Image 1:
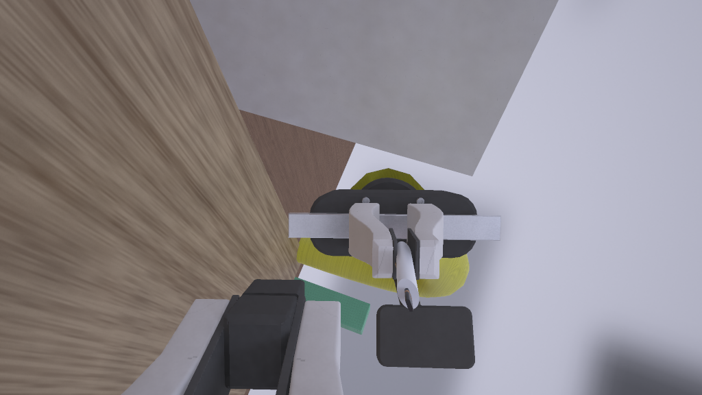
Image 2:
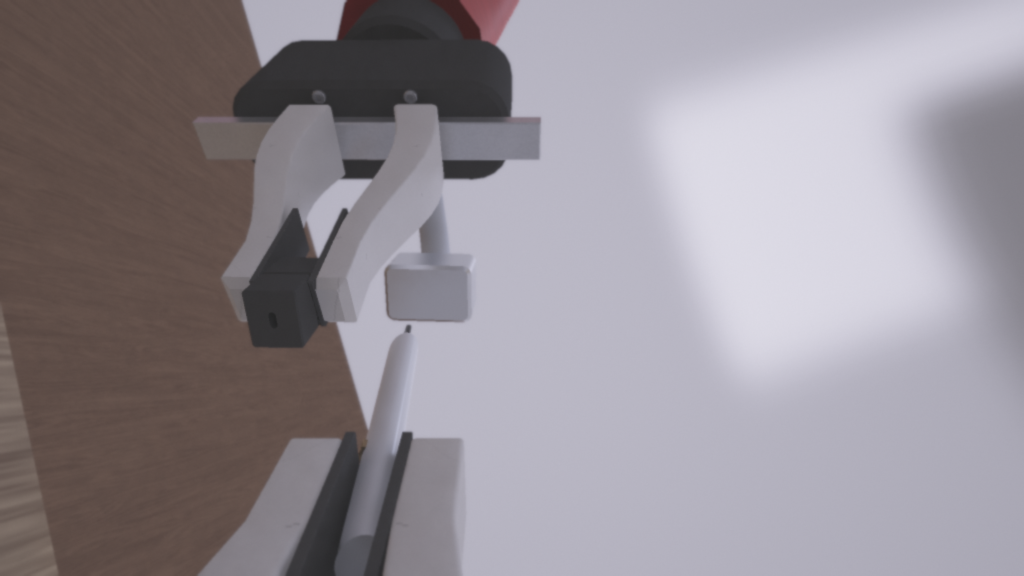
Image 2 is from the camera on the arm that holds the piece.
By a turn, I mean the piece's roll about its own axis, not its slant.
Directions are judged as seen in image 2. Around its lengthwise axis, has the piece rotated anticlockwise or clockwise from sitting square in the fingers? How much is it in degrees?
Clockwise, 21°
